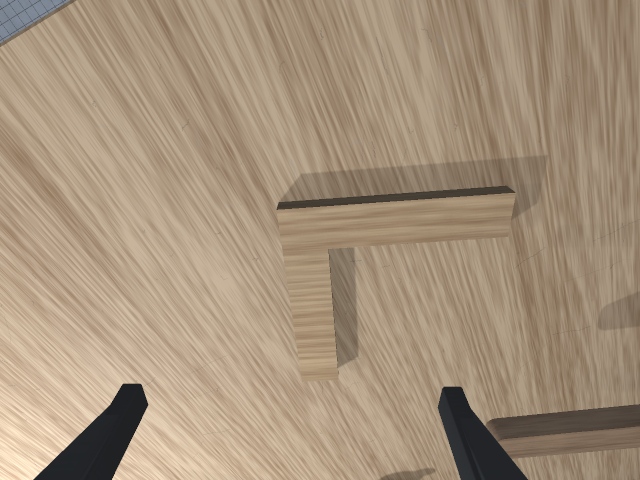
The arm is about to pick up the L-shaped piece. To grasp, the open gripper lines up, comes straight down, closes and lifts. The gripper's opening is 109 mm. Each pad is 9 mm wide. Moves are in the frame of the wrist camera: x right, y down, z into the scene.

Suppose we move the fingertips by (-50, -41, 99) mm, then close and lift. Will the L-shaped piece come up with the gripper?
No

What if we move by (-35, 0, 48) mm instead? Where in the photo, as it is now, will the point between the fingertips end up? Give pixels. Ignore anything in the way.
(230, 354)

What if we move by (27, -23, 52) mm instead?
(352, 306)

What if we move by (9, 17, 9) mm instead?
(316, 427)

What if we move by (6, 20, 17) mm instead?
(310, 425)
